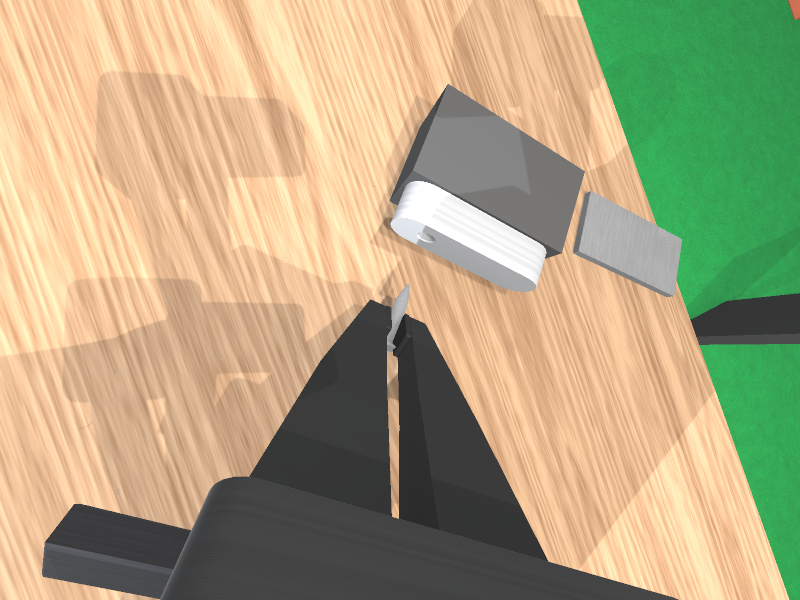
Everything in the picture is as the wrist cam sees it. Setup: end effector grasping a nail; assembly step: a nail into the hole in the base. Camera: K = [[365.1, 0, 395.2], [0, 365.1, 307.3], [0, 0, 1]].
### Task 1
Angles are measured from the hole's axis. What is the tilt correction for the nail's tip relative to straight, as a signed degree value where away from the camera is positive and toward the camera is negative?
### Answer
-5.7°

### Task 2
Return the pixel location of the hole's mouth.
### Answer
[426, 237]

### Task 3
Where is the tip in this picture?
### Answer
[408, 284]

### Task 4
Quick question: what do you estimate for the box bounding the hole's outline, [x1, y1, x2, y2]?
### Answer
[418, 233, 434, 242]

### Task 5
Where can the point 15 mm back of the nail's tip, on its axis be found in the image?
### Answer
[395, 316]

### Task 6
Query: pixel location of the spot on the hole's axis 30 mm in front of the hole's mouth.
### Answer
[401, 302]

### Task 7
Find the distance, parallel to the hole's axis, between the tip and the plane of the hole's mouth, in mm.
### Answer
21.5 mm

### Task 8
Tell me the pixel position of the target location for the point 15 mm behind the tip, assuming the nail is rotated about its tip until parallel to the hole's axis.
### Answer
[395, 317]

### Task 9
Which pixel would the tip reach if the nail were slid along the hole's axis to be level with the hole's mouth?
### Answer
[425, 238]

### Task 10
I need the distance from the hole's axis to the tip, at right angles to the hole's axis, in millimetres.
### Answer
0.8
